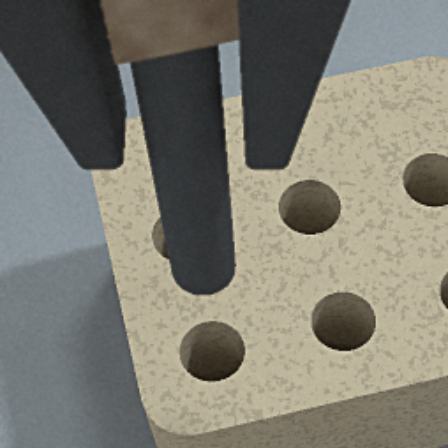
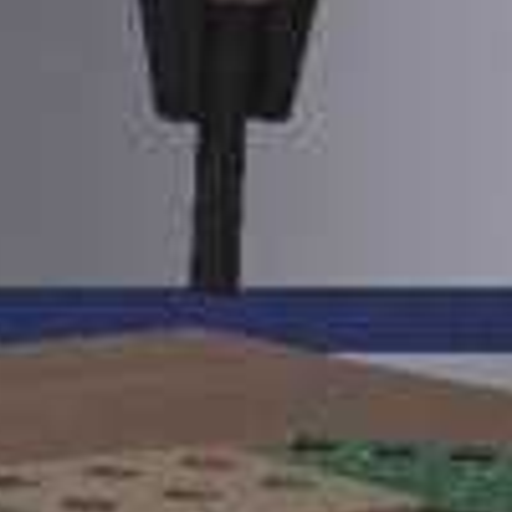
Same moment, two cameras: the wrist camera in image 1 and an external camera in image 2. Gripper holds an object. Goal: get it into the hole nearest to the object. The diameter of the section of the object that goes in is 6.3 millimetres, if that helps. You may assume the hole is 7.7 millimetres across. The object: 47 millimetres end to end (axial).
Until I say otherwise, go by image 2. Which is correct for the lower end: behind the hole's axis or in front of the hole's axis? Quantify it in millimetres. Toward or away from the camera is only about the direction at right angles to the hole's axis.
0.2 mm behind
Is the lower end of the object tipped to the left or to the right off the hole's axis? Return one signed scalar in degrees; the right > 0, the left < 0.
0
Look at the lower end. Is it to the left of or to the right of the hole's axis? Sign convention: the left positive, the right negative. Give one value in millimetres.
+0.6
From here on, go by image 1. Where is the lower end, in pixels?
(203, 266)
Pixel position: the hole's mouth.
(212, 351)
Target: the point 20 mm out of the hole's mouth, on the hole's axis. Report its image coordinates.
(200, 272)
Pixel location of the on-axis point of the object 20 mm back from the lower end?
(187, 151)
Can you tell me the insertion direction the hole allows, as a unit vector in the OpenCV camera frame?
[0.00, 0.35, 0.94]
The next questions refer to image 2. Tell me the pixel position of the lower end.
(213, 292)
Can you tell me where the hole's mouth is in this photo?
(209, 462)
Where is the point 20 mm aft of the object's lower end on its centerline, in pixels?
(221, 136)
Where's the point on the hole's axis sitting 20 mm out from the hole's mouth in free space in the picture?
(217, 308)
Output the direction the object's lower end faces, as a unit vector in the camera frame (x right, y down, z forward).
[-0.04, 0.98, 0.21]
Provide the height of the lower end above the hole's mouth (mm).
22.0
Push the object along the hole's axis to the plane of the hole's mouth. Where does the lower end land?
(205, 462)
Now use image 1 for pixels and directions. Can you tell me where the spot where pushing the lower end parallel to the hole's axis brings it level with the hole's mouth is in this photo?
(215, 354)
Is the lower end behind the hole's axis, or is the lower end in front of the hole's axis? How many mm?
0.4 mm in front
